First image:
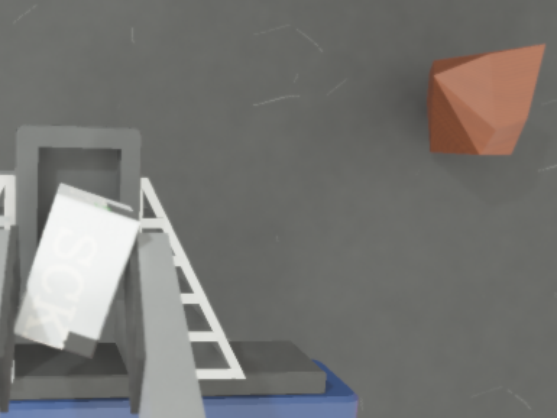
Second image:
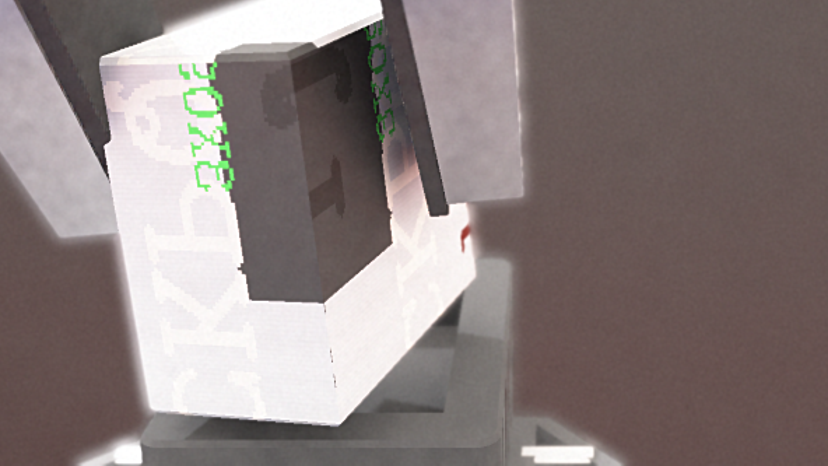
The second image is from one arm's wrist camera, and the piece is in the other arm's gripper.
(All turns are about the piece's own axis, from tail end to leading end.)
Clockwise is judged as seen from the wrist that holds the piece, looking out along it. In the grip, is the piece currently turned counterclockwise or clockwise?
clockwise
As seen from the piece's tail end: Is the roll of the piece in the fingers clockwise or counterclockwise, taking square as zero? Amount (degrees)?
17.5° clockwise
